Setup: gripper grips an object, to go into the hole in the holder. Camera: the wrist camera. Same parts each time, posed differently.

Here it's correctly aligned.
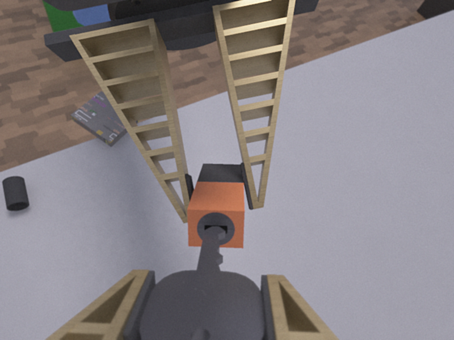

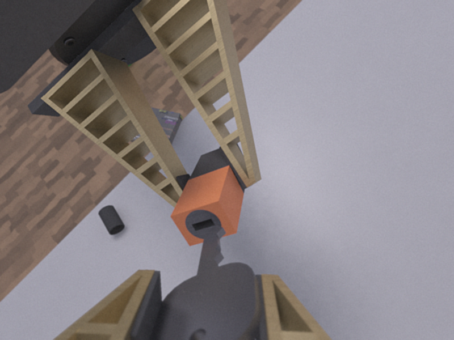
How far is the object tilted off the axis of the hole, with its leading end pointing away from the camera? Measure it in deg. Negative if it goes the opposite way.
+11
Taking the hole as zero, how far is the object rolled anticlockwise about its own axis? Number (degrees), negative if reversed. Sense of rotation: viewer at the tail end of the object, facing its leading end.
+1

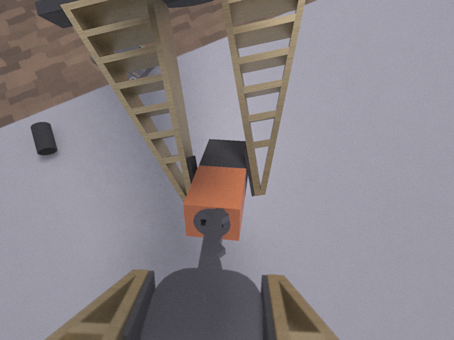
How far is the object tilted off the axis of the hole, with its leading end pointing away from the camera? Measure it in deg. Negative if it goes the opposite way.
-2
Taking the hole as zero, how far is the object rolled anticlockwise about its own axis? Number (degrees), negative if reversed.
0

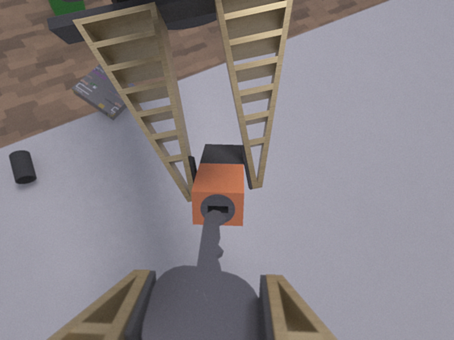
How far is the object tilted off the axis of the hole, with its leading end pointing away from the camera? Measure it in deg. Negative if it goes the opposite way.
-7
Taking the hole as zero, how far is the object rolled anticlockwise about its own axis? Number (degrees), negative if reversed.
-13
